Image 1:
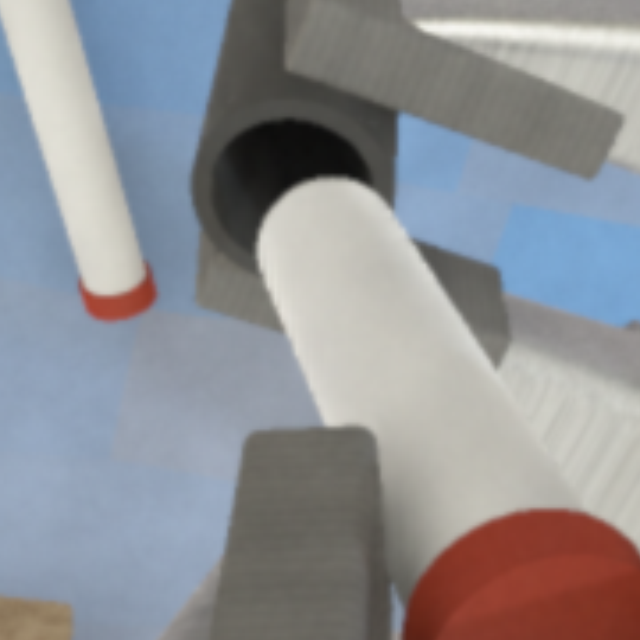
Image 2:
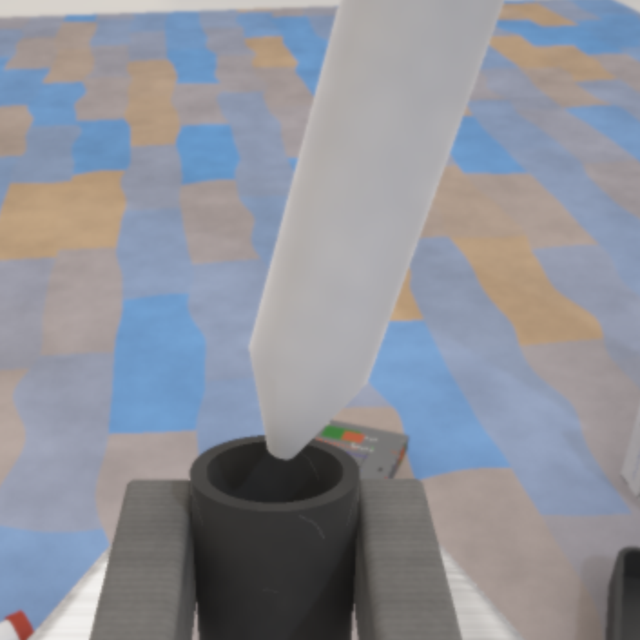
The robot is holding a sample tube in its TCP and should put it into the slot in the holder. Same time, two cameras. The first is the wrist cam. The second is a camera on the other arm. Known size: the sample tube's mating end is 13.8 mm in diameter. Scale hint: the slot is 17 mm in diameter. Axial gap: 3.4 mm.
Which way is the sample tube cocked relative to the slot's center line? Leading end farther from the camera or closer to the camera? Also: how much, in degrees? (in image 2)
farther, 8°
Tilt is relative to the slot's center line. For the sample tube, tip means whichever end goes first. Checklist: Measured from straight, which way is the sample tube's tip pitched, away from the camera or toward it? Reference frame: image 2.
The tip is pitched 8° away from the camera.
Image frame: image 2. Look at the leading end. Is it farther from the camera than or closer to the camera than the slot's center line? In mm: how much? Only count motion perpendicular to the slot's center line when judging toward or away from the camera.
closer, 1.6 mm
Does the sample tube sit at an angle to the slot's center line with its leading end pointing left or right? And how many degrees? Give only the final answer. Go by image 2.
left, 14°
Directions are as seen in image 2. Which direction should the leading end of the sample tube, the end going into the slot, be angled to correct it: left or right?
right
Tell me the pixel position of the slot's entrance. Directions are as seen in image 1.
[293, 194]
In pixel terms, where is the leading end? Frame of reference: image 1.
[309, 209]
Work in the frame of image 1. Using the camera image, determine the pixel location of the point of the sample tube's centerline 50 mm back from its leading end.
[412, 404]
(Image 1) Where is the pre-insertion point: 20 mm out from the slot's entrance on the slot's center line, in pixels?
[279, 295]
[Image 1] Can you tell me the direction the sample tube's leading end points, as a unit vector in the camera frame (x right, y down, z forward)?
[-0.27, -0.47, 0.84]
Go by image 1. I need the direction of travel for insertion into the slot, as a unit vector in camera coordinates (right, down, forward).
[-0.04, -0.63, 0.77]
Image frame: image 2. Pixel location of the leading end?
[281, 450]
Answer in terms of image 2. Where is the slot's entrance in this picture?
[274, 470]
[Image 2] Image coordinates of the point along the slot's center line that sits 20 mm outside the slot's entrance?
[274, 310]
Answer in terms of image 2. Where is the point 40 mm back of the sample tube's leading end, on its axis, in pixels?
[388, 105]
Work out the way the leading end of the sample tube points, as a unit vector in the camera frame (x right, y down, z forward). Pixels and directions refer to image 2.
[-0.23, 0.76, 0.61]
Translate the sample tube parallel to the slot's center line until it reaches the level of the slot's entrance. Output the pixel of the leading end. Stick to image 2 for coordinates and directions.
[281, 476]
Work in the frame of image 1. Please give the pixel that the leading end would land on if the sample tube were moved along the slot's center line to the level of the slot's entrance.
[311, 193]
